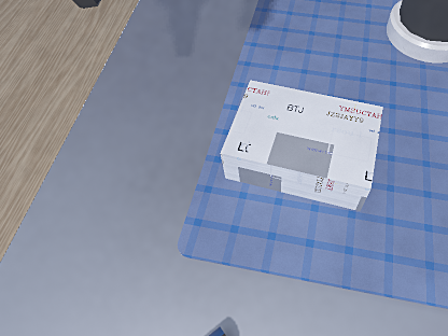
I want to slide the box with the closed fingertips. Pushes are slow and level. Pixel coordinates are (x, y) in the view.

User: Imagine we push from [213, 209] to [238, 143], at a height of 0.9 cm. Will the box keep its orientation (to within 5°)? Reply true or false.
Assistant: false
